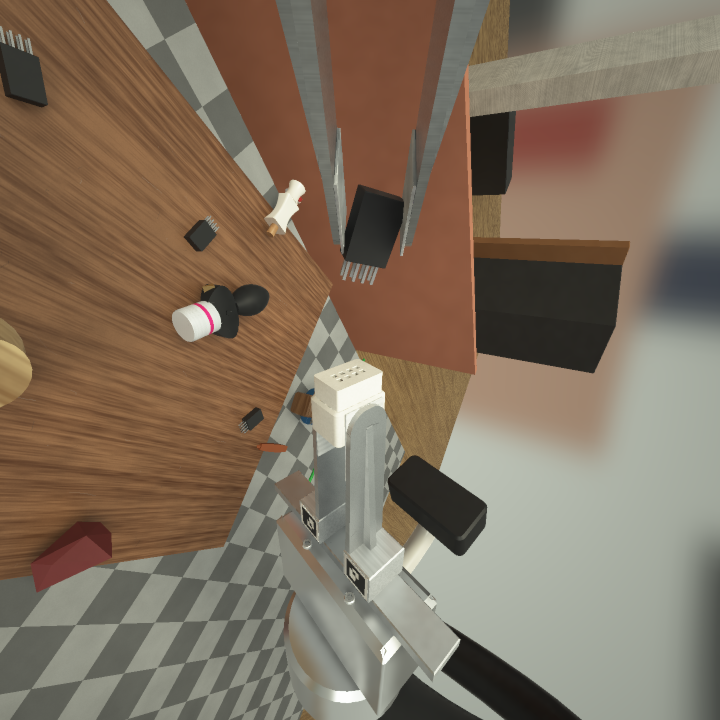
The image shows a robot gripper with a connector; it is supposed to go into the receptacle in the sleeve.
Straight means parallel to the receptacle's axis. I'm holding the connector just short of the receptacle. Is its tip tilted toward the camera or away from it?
Away from the camera.
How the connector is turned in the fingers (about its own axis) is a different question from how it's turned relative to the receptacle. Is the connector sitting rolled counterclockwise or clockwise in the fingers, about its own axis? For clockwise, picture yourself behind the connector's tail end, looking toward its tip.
counterclockwise
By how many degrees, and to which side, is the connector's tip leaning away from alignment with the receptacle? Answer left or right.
16 degrees, left
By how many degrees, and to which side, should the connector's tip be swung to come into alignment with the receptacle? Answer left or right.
16 degrees, right
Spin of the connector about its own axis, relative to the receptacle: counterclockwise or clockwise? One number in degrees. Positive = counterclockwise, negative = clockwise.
-24
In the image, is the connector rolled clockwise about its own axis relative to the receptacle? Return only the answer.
yes
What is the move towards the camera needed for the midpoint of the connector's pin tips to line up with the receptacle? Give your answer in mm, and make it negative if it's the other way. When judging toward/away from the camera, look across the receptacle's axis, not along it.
14
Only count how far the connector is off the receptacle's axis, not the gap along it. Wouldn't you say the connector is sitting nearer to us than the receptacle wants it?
No
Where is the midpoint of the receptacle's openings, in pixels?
(348, 373)
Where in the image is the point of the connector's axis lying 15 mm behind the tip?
(369, 239)
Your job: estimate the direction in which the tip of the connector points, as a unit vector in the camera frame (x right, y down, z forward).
[-0.31, 0.76, 0.57]
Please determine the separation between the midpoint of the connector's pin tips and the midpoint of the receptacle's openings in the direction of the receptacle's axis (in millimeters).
31
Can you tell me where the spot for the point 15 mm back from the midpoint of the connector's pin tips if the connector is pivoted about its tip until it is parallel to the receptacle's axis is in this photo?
(356, 235)
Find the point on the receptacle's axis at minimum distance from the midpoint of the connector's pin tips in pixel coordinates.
(348, 289)
